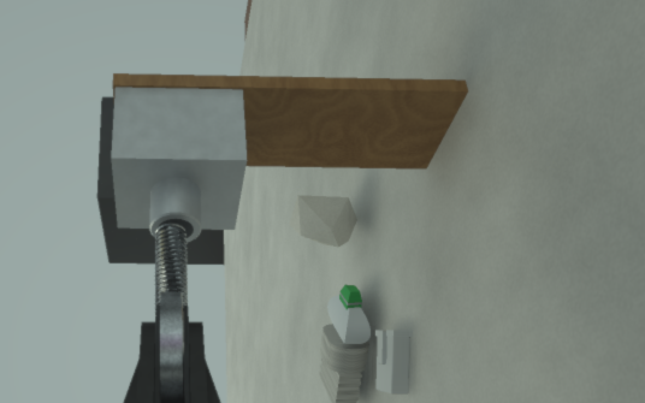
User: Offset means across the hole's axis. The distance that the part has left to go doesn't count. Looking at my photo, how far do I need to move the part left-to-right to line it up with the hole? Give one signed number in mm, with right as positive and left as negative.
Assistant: +1.2 mm
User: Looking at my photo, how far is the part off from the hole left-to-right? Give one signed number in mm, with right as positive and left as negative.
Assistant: -1.2 mm
